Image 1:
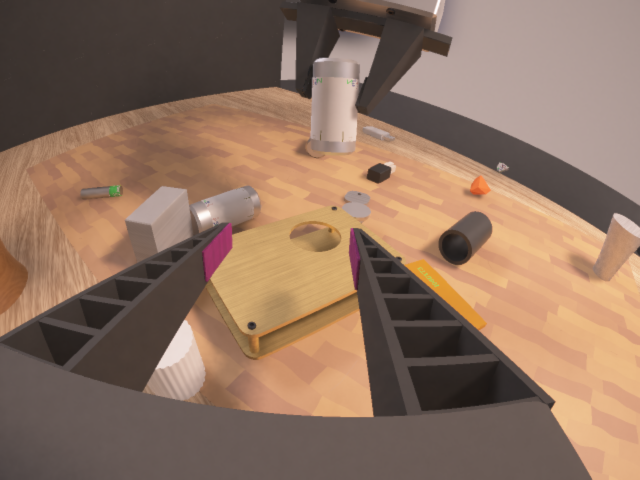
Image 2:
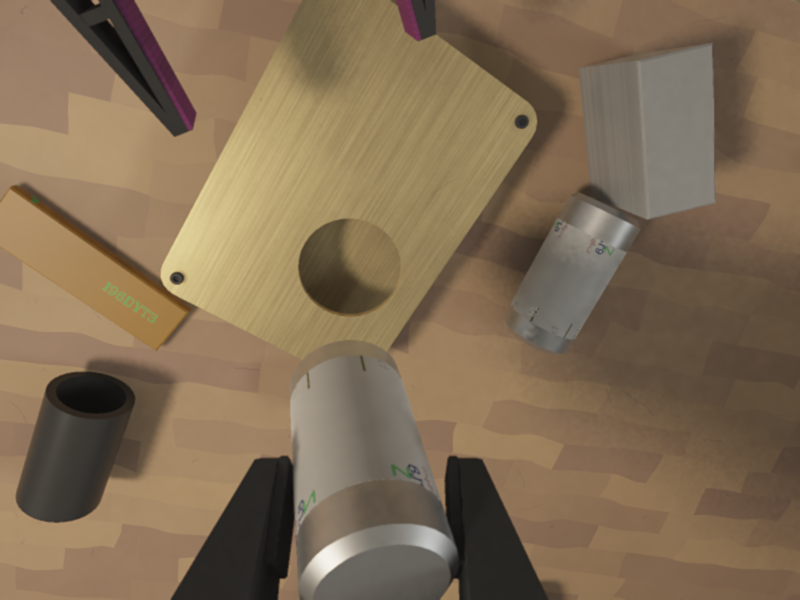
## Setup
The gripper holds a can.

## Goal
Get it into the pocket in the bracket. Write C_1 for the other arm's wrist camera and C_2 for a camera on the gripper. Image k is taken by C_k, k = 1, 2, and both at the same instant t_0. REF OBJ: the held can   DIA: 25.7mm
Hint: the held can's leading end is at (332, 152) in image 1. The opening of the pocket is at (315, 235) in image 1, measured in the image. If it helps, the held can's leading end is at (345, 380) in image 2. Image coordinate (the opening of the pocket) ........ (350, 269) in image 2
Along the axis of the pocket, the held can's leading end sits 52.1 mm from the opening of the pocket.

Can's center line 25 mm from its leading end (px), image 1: (334, 108)
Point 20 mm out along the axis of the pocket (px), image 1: (318, 208)
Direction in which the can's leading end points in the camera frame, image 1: [-0.04, 0.91, 0.42]
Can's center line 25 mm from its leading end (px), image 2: (359, 458)
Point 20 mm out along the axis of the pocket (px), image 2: (349, 289)
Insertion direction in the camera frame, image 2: [-0.09, -0.34, 0.94]
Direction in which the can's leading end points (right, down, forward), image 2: [-0.21, -0.49, 0.85]
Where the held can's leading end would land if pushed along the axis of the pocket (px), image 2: (347, 302)
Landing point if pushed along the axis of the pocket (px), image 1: (324, 226)

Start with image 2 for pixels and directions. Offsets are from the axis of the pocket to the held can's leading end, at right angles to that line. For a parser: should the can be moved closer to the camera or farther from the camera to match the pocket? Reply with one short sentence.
It should be moved closer to the camera.

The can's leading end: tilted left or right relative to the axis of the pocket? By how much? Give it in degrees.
Left, 7°

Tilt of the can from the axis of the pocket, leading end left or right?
Left

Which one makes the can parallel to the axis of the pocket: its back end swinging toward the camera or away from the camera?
Toward

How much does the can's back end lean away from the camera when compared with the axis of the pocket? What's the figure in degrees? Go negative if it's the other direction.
+9
